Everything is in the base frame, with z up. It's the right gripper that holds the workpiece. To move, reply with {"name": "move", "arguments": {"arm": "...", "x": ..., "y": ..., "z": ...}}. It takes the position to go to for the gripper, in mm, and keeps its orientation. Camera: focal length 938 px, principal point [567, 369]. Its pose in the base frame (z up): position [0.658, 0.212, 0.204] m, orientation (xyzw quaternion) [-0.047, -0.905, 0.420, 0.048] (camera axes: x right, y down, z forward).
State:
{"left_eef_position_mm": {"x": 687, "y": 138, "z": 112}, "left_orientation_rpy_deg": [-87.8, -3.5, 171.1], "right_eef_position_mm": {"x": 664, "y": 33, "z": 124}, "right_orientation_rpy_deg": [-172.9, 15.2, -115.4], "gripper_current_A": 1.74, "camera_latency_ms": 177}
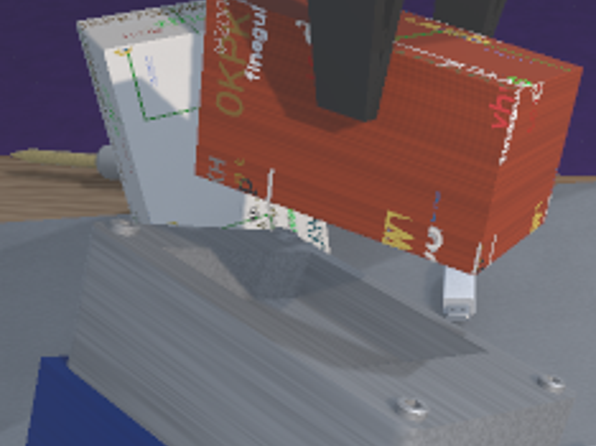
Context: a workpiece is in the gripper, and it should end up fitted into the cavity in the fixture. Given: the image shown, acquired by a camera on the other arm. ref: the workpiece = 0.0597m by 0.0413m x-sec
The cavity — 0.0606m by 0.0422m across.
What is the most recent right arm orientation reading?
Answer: [-172.9, 15.2, -115.4]
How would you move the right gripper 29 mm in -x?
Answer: {"name": "move", "arguments": {"arm": "right", "x": 635, "y": 33, "z": 124}}
